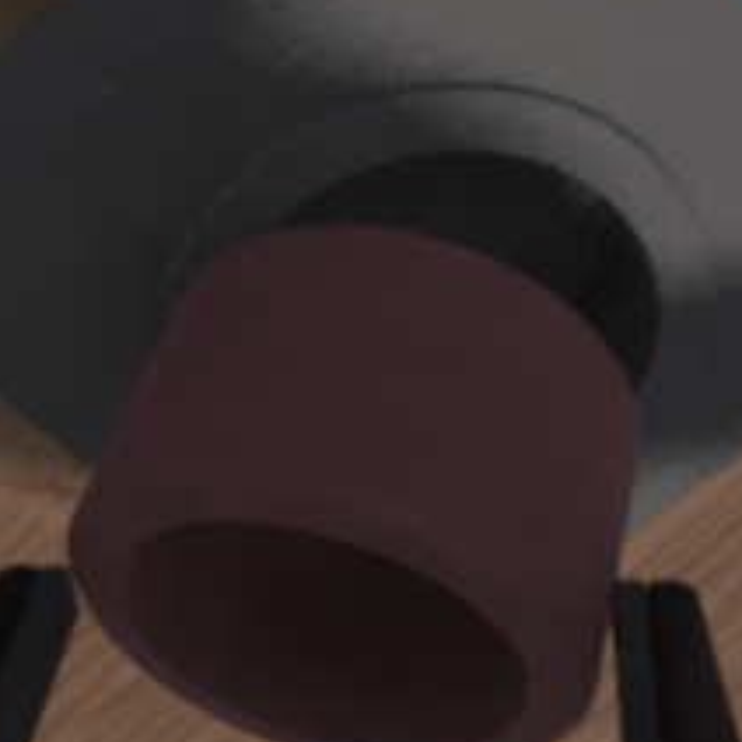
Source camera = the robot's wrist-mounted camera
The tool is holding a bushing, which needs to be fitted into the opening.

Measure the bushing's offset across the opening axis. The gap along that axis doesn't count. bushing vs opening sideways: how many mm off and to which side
4.9 mm, left
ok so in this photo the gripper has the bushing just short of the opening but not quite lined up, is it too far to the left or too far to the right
too far to the left
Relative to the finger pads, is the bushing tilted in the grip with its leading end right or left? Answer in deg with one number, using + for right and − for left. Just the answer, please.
11
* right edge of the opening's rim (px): (659, 296)
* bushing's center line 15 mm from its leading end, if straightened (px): (427, 537)
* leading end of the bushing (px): (399, 409)
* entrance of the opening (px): (443, 350)
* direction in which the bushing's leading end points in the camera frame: [0.19, -0.65, 0.74]
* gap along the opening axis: 9.8 mm
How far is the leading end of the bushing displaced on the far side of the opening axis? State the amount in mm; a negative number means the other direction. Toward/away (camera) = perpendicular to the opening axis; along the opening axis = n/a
-2.7
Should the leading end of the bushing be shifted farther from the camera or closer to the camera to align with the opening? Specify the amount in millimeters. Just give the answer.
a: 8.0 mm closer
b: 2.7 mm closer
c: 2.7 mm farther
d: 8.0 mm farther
c
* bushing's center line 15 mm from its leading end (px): (350, 556)
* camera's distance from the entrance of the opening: 12.0 cm
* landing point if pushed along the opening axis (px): (384, 339)
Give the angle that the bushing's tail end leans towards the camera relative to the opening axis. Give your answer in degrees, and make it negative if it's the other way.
-6
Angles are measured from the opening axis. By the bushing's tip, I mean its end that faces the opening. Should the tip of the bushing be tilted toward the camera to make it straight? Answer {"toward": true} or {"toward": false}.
{"toward": false}
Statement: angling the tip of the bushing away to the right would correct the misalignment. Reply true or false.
false
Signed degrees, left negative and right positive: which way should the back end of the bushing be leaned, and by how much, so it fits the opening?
+24°
